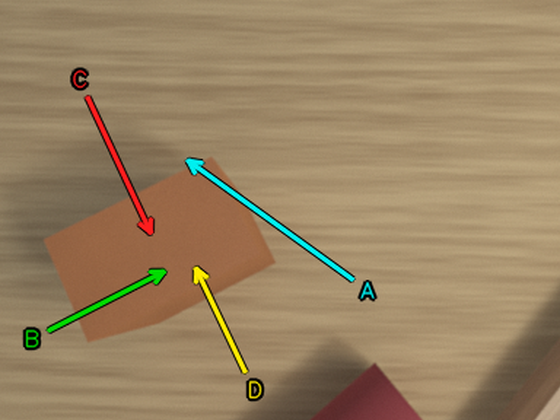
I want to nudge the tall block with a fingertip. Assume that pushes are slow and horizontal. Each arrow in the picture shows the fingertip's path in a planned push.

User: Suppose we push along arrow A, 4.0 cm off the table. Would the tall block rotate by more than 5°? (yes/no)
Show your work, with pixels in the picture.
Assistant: The push goes from (352, 279) to (188, 160).
In the picture, it goes mostly left.
The center of mass is at (181, 253). Projected to the push's height, it's at (175, 252).
The push's line passes above the center of mass.
Pushing left, above the center of mass, turns it counterclockwise.
Answer: yes
